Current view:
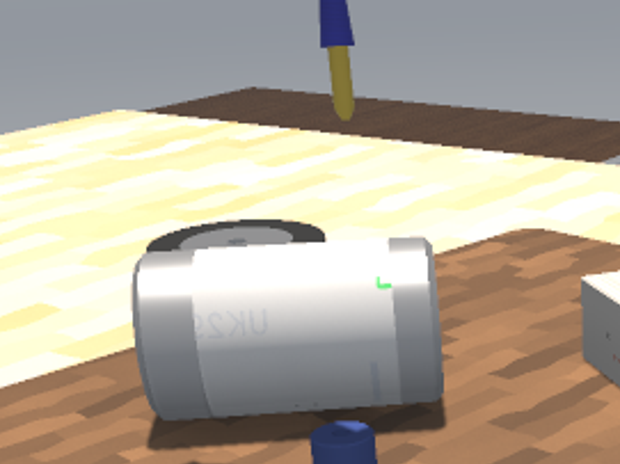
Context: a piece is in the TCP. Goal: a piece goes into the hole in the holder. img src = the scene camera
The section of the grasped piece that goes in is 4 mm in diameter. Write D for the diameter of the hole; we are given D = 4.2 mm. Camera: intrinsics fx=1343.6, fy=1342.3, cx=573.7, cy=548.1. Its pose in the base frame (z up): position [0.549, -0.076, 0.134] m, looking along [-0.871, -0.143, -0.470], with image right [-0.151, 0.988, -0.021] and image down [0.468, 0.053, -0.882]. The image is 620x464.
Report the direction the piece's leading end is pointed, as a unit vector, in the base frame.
[0.14, 0.06, -0.99]
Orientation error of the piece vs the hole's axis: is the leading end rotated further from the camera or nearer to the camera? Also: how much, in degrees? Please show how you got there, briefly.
If it were straight, the piece would be seen about 80° from end-on
It's seen about 89° from end-on
Its top leans 89 - 80 = 9° further from the camera, so its leading end points nearer to the camera
Answer: Nearer, 9°
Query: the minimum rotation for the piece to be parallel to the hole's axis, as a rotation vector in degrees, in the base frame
[-3, 8, 0]
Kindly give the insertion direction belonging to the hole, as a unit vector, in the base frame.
[0.00, 0.00, -1.00]
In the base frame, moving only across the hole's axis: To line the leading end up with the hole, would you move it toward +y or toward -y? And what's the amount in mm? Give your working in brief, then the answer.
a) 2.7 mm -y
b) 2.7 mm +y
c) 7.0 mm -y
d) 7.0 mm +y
Move to the right ≈ -7.4 mm, along [-0.33, 0.95, 0.00]
Move further from the camera ≈ -0.1 mm, along [-0.95, -0.33, 0.00]
y: -7.4 × 0.95 + -0.1 × -0.33 = -7.0 mm
Answer: c
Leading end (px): (345, 120)
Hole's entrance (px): (341, 433)
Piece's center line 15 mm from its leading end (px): (336, 37)
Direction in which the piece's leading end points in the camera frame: [0.06, 0.94, 0.33]
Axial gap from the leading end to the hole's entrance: 65.1 mm
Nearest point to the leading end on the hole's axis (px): (307, 122)
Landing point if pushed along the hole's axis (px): (376, 429)
